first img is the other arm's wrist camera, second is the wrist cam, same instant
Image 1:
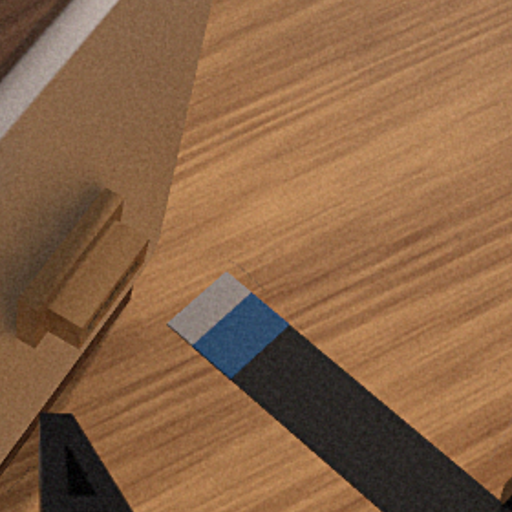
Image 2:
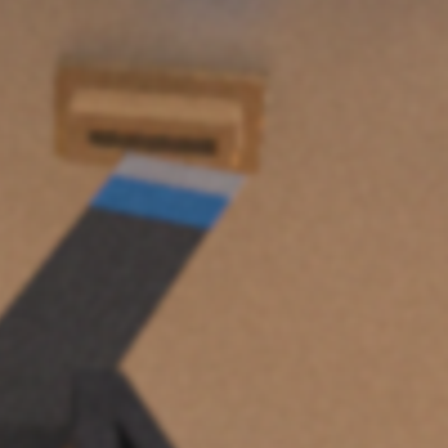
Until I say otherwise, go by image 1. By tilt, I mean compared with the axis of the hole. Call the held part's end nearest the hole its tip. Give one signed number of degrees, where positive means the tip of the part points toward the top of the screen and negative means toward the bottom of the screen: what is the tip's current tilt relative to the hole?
11
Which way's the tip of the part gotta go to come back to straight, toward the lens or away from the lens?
Toward
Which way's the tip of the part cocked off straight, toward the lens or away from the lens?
Away
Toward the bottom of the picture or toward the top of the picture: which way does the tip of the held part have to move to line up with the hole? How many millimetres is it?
4 mm down
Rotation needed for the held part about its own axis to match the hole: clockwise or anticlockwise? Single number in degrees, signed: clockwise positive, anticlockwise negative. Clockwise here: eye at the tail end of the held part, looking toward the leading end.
0
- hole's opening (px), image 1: (114, 293)
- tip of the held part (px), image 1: (196, 297)
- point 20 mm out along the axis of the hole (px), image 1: (259, 377)
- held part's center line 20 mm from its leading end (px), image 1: (326, 408)
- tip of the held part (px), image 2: (185, 167)
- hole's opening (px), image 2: (151, 144)
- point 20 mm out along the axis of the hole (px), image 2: (124, 249)
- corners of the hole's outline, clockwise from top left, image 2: (87, 129), (217, 141), (215, 158), (86, 147)
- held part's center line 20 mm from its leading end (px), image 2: (106, 274)
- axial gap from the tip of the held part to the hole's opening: 9 mm
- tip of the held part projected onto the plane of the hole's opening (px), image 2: (194, 123)
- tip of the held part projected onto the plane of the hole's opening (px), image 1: (132, 261)
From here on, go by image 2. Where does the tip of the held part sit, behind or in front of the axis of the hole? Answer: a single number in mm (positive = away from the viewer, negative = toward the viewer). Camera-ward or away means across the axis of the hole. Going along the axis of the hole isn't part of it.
-3
